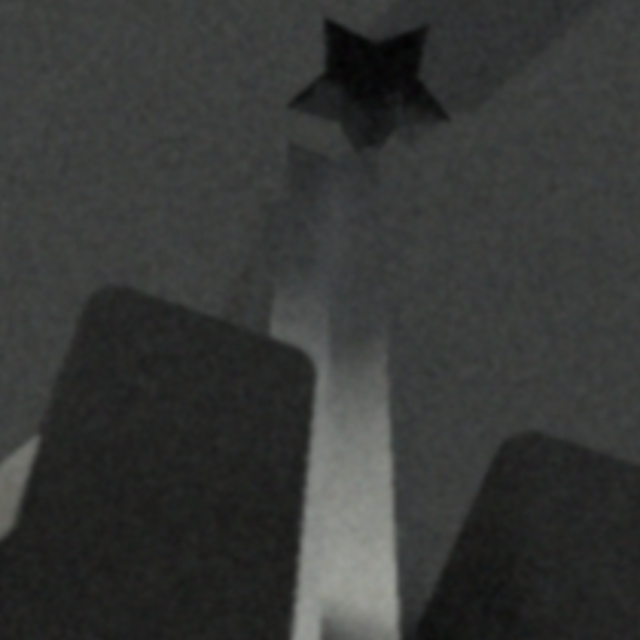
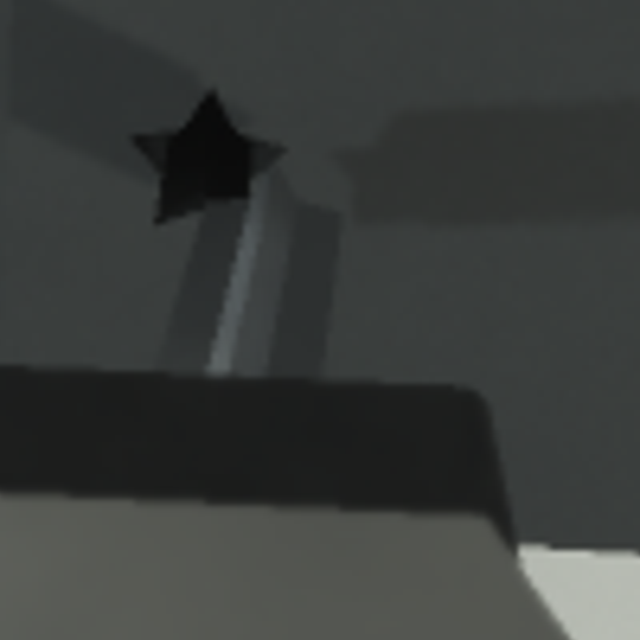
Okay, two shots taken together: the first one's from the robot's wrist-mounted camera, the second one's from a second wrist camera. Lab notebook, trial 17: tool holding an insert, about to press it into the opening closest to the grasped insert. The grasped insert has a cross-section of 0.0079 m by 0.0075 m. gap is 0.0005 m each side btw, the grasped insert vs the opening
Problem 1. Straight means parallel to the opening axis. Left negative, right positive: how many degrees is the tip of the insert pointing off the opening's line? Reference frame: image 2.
4.2°
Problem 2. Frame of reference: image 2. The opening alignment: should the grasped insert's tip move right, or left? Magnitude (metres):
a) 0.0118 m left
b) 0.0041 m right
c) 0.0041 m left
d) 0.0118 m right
c
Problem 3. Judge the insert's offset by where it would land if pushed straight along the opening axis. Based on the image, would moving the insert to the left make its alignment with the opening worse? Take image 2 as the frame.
No
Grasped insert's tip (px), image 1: (330, 197)
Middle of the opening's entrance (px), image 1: (370, 88)
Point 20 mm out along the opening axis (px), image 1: (362, 236)
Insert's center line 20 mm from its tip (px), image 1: (326, 350)
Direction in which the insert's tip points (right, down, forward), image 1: [0.01, -0.25, 0.97]
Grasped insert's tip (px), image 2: (273, 226)
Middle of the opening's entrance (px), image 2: (207, 166)
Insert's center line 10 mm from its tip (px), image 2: (257, 301)
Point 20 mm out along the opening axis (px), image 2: (190, 311)
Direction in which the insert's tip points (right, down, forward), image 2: [0.11, -0.31, 0.94]
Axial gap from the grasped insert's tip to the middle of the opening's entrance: 0.0073 m
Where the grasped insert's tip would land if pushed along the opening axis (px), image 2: (274, 179)
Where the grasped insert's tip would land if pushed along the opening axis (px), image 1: (335, 146)
